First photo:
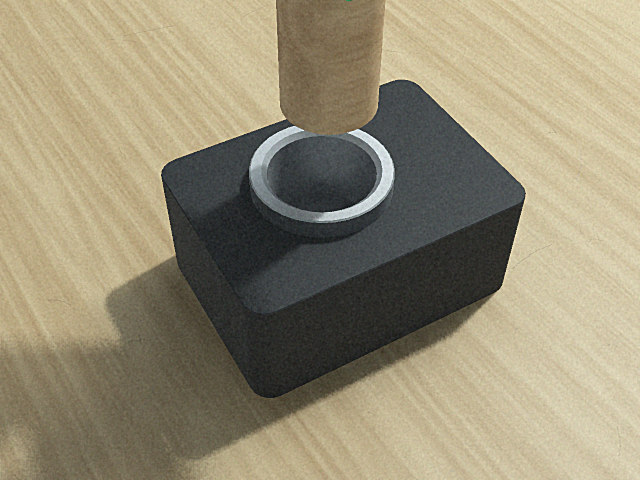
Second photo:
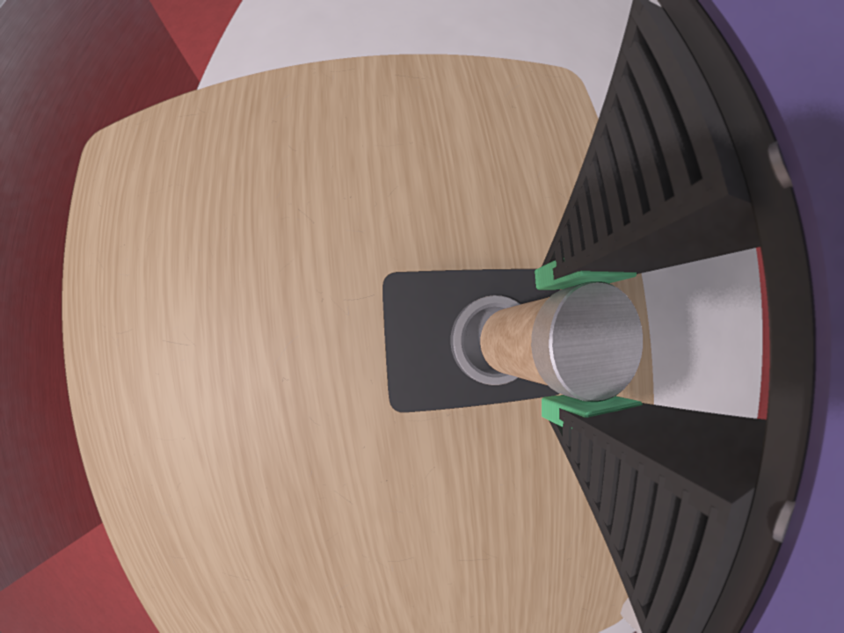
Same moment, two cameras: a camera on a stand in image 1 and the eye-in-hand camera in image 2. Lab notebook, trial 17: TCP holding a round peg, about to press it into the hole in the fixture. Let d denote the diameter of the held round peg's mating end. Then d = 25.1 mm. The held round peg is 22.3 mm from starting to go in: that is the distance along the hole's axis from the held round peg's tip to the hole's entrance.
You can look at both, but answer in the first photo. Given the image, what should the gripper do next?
It's lined up and straight, so push it straight in.
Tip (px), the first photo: (328, 102)
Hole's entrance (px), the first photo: (321, 168)
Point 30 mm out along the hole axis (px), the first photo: (322, 80)
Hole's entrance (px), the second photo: (497, 340)
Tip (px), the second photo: (511, 340)
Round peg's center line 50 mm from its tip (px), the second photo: (586, 341)
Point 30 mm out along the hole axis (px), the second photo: (524, 340)
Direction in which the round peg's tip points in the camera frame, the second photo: [-0.12, 0.06, 0.99]
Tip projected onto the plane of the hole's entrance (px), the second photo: (493, 340)
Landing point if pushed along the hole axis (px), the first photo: (327, 166)

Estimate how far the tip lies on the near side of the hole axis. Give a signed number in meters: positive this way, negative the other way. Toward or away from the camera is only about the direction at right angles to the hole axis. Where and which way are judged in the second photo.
0.0019

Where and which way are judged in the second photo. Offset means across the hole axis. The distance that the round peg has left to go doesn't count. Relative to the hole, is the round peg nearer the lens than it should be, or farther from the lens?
Nearer
